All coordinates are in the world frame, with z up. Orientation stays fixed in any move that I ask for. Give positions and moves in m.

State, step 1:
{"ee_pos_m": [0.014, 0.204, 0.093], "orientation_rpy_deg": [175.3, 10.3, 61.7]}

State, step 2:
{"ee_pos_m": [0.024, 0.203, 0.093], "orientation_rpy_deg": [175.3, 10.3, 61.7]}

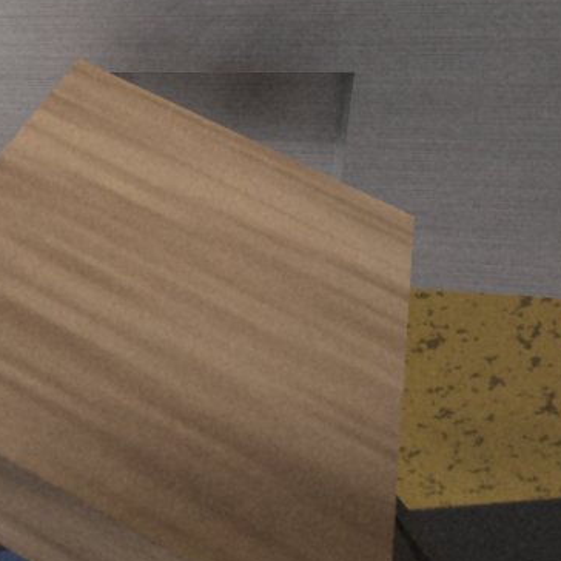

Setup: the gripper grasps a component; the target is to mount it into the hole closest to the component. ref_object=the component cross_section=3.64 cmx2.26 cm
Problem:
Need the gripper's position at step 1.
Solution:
[0.014, 0.204, 0.093]
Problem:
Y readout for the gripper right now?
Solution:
0.203
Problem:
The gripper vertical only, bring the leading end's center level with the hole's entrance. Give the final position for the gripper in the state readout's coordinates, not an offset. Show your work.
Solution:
Now at [0.024, 0.203, 0.093]
Move by [0.000, 0.000, -0.016]
x: 0.024 + 0.000 = 0.024
y: 0.203 + 0.000 = 0.203
z: 0.093 - 0.016 = 0.077
Answer: [0.024, 0.203, 0.077]
